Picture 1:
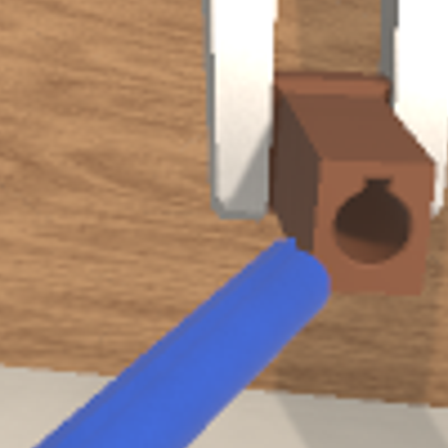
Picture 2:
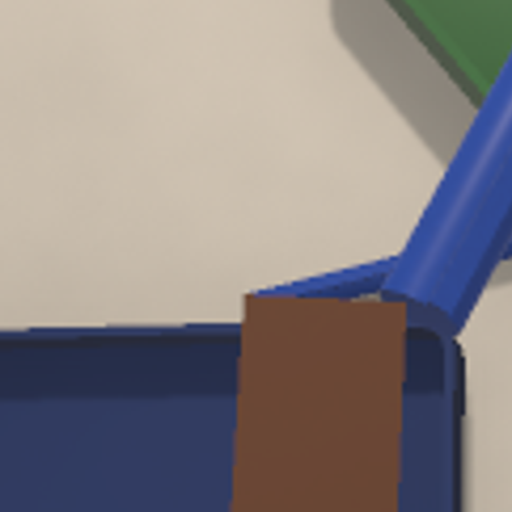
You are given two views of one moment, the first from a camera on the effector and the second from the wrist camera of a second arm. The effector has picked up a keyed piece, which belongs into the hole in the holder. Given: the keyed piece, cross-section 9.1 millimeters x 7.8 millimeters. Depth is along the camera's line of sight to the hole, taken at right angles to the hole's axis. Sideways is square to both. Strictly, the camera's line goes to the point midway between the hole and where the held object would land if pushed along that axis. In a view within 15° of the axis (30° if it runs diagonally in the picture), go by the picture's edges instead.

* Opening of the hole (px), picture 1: (372, 228)
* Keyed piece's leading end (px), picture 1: (295, 283)
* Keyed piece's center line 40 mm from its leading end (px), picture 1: (157, 414)
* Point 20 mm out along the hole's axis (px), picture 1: (407, 288)
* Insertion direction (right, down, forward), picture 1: [0.03, -0.32, 0.95]
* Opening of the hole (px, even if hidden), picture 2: (324, 318)
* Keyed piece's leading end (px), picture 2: (419, 313)
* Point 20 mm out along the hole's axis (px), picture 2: (335, 86)
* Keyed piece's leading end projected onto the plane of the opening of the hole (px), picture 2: (418, 338)
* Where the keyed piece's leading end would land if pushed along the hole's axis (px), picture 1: (292, 277)
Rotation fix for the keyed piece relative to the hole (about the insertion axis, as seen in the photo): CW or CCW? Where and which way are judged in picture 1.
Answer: CW
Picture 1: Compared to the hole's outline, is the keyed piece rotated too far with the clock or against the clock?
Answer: against
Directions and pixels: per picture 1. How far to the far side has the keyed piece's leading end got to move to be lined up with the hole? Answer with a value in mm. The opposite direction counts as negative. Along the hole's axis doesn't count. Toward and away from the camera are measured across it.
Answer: -1.1
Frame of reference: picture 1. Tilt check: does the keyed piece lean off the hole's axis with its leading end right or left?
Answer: Right
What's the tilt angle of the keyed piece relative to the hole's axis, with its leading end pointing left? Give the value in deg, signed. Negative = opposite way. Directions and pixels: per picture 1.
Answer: -22
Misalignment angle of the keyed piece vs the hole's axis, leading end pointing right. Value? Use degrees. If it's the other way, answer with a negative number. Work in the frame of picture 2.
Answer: -25
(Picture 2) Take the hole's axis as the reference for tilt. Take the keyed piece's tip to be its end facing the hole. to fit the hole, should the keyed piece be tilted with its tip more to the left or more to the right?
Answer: right
